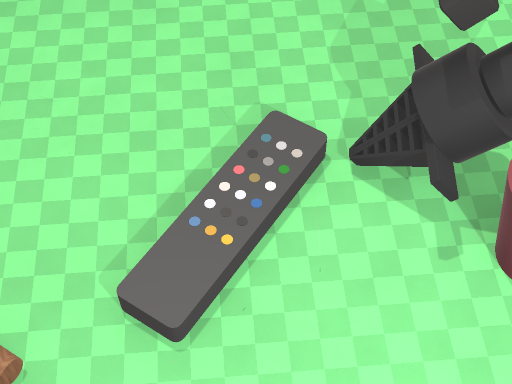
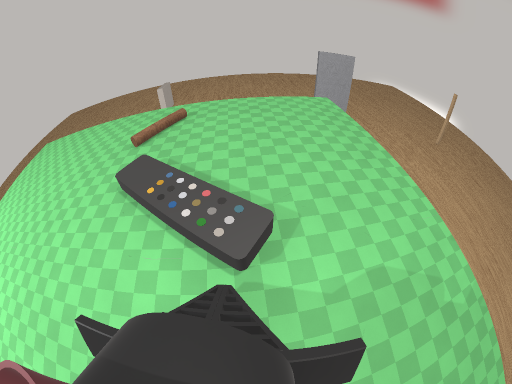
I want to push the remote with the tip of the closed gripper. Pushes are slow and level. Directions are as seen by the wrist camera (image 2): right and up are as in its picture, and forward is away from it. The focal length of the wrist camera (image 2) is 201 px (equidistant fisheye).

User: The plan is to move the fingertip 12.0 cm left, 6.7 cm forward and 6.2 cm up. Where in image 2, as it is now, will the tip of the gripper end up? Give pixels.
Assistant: (122, 189)

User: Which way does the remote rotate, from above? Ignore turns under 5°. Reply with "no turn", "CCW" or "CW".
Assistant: no turn
